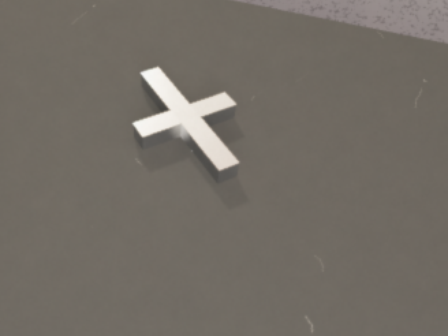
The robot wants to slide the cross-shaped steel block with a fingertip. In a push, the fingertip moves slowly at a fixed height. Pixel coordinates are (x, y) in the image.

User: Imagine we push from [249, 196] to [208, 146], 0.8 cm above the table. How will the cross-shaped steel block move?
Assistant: It slides along with almost no turn.
